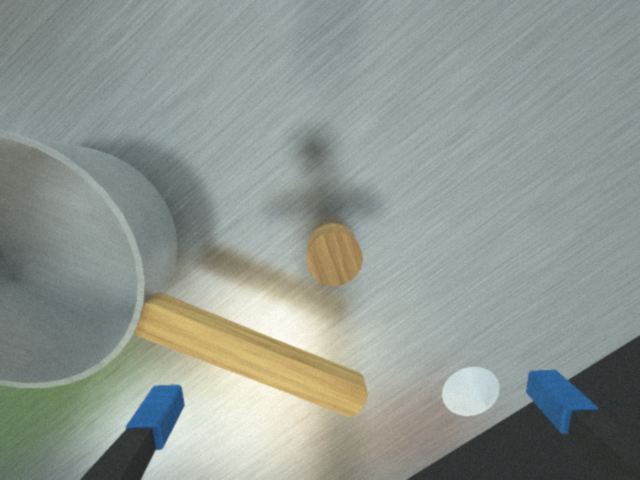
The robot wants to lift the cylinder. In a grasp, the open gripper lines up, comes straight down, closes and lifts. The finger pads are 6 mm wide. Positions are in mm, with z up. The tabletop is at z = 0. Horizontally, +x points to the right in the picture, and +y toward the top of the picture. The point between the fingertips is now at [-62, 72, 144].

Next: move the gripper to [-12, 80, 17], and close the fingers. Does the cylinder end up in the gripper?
No
